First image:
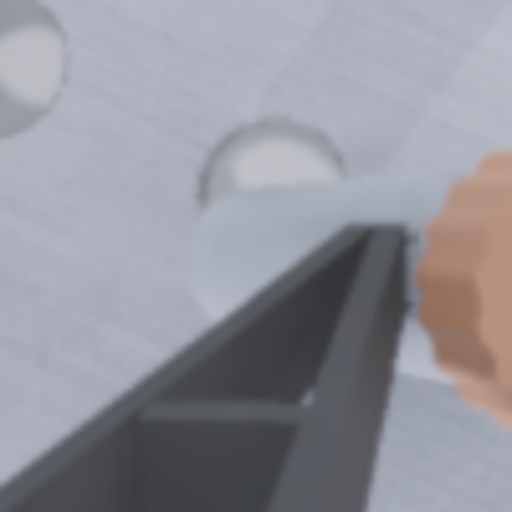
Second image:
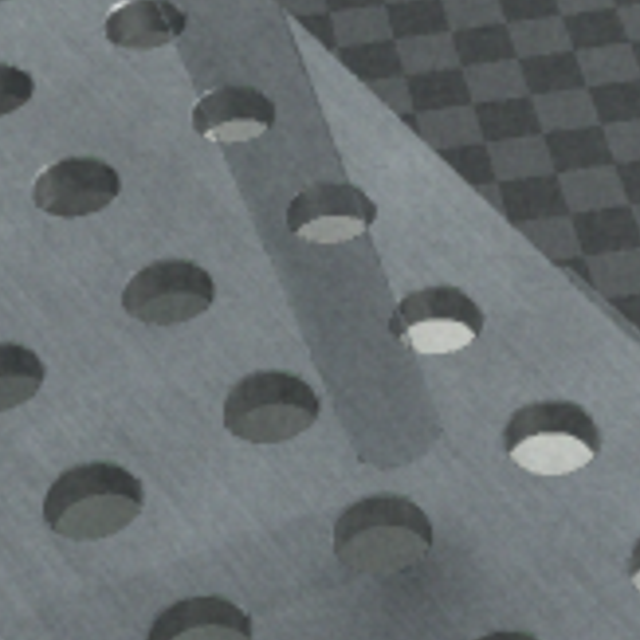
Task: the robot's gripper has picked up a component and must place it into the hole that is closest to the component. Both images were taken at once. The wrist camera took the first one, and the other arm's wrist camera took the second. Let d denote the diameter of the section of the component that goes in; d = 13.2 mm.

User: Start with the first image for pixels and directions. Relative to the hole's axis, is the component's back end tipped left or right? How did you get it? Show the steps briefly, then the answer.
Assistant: Tip at (256, 259)
50 mm back along its center line: (399, 271)
If it were straight, that would be at (180, 256)
The difference has a component of 216.7 px right
At about 14.55 px/mm, that's 216.7 / 14.55 = 14.9 mm
Its back end leans asin(14.9 / 50) = 17° that way, so its tip points left
Final answer: right
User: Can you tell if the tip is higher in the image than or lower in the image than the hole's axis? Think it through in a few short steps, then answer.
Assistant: Tip at (256, 259), hole at (271, 191)
Gap along the axis ≈ 13.4 mm
Pushed straight in, it lands at (270, 260)
Its miss has a component of 68.2 px down in the image
Scale that way ≈ 10.39 px/mm
Offset = 68.2 / 10.39 = 6.6 mm
Final answer: lower
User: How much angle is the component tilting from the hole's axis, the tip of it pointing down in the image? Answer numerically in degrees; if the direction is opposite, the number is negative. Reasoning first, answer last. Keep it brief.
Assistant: Tip at (256, 259)
50 mm back along its center line: (399, 271)
If it were straight, that would be at (180, 256)
The difference has a component of 14.5 px down in the image
At about 14.66 px/mm, that's 14.5 / 14.66 = 1.0 mm
Its back end leans asin(1.0 / 50) = 1° that way, so its tip points up in the image
Final answer: -1
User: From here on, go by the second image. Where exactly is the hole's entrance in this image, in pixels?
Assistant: (382, 532)
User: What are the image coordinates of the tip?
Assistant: (399, 440)
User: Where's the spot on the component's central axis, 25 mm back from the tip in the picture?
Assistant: (339, 295)
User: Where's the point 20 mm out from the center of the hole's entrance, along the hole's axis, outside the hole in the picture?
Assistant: (370, 440)
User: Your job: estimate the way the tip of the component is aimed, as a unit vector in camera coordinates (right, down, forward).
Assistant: [0.25, 0.68, 0.69]
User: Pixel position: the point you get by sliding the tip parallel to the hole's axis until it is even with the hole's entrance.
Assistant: (405, 500)
